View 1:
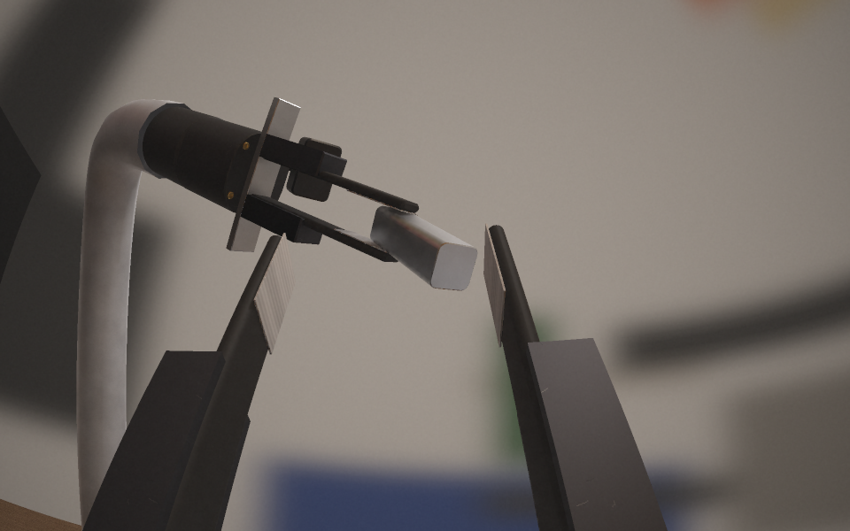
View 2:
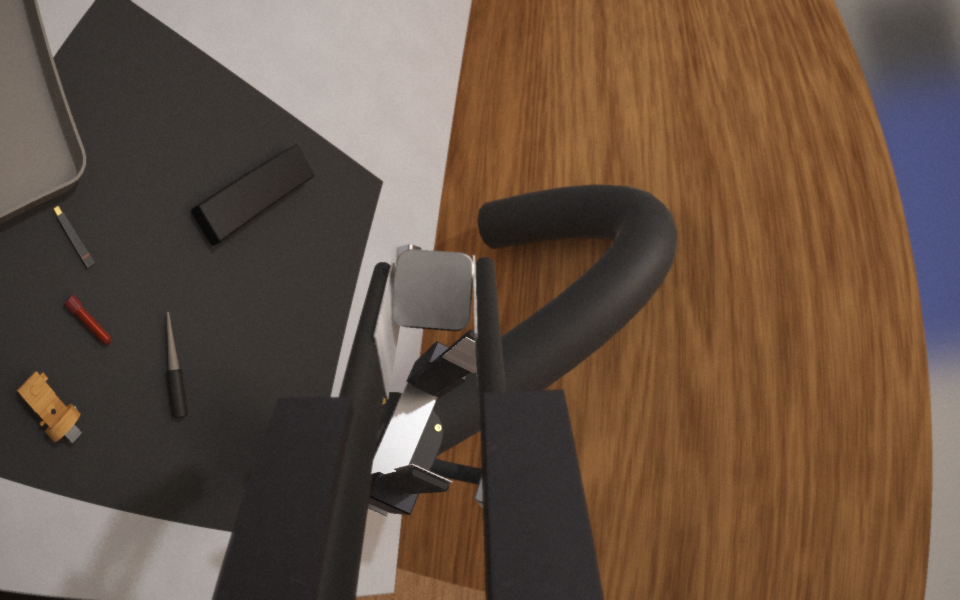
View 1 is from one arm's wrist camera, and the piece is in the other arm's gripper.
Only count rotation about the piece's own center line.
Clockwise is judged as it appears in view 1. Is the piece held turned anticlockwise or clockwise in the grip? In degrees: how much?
Anticlockwise, 6.8°
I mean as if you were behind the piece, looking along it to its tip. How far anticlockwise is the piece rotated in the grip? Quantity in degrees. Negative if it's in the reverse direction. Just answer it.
-6.8
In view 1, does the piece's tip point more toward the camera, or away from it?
Toward
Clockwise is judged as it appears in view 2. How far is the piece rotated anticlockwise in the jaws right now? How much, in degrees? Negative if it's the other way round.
-6.8
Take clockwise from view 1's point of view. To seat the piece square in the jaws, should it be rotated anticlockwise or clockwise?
Clockwise
